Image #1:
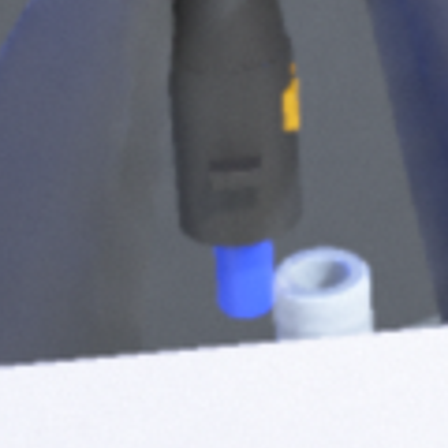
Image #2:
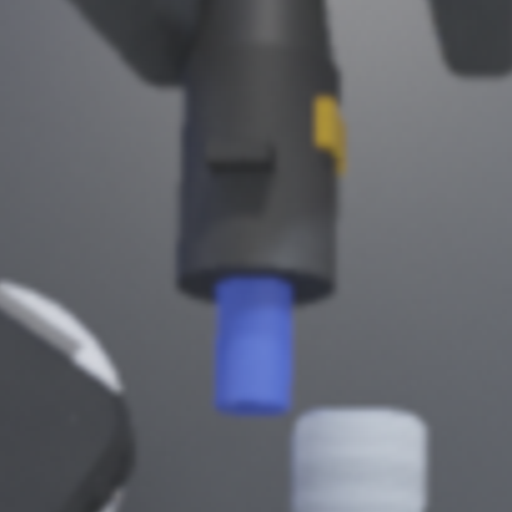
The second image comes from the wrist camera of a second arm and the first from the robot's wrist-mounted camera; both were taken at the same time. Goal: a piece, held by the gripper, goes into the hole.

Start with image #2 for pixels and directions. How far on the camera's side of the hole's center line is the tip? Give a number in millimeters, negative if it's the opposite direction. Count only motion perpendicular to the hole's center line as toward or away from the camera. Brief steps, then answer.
Image #2: tip at (251, 408), hole at (359, 421)
Image #1: tip at (247, 302), hole at (320, 272)
Let g be the gap along the axis, d the offset away from image #2's camera, and s the offset to the right in image #2
s ≈ -8.3 mm
In image #2 it looks 0.8 mm out along the axis: 0.98 g - 0.2 d - 0.01 s = 0.8
In image #1 it looks -2.3 mm out along the axis: 0.86 g + 0.5 d + 0.1 s = -2.3
Solving: g = 0.1 mm, d = -3.1 mm
Final answer: 3.1
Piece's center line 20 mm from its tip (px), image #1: (233, 114)
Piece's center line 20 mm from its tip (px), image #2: (260, 156)
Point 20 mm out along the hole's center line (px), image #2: (364, 174)
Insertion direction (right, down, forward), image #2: [0.00, 0.97, -0.26]
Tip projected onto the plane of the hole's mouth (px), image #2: (251, 410)
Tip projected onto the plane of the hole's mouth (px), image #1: (247, 303)
